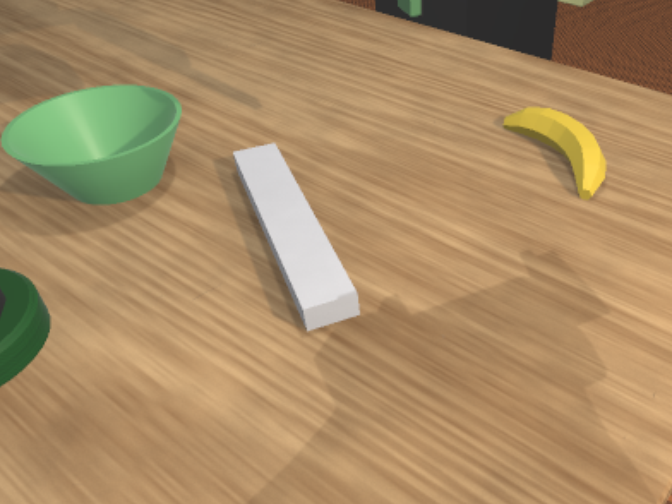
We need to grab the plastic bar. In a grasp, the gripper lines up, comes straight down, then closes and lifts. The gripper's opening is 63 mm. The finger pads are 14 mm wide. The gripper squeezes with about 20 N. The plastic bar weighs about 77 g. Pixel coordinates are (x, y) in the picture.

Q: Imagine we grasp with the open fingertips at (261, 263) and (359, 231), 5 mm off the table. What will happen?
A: It's held firmly, and lifts cleanly.
